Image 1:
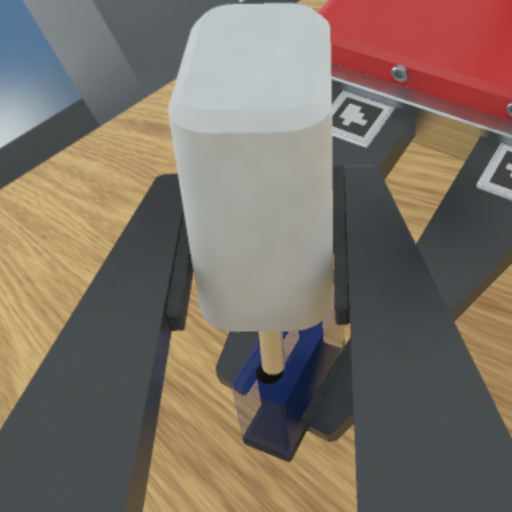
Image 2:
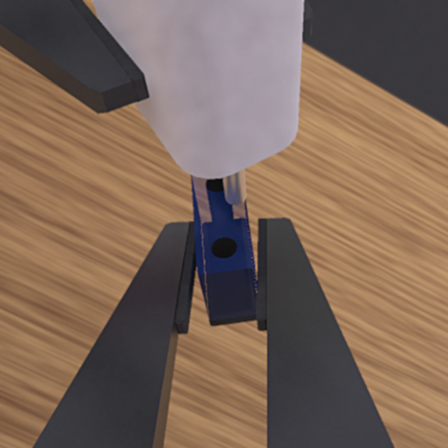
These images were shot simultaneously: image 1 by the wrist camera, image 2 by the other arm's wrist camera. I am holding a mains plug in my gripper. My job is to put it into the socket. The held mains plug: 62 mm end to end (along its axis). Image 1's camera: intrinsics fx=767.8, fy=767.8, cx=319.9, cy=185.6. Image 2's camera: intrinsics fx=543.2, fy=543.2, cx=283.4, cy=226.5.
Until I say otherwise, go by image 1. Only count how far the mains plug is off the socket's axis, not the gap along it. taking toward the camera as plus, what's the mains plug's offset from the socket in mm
+4 mm

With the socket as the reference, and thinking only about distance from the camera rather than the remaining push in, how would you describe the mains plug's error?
Closer to the camera than the target
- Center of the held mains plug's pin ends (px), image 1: (275, 329)
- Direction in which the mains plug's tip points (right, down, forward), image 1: [0.02, 0.79, 0.61]

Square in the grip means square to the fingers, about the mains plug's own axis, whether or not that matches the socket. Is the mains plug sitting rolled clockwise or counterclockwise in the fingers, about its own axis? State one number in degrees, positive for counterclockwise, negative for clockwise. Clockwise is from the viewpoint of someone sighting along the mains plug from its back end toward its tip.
0
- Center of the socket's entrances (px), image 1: (289, 337)
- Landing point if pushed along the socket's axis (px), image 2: (218, 196)
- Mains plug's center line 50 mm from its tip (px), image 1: (260, 119)
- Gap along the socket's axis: 9 mm
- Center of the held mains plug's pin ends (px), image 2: (213, 168)
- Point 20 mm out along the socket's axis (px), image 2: (210, 148)
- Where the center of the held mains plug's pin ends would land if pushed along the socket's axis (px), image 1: (279, 356)

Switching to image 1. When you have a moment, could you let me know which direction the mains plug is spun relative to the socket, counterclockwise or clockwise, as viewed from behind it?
Counterclockwise

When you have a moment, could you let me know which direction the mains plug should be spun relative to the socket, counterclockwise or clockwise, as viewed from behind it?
Clockwise

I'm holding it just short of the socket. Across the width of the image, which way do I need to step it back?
To the right.
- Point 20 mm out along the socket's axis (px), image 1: (282, 275)
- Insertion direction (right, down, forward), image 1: [0.04, 0.74, 0.67]

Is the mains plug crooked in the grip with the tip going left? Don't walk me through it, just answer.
Yes
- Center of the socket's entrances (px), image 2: (220, 213)

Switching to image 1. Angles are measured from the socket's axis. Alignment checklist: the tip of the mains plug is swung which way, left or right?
left

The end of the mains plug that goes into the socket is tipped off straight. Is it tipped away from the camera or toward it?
toward

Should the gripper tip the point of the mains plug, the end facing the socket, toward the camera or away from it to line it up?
Away from it

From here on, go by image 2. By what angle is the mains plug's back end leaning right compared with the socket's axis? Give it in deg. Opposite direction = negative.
0

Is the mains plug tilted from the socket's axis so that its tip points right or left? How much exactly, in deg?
0°
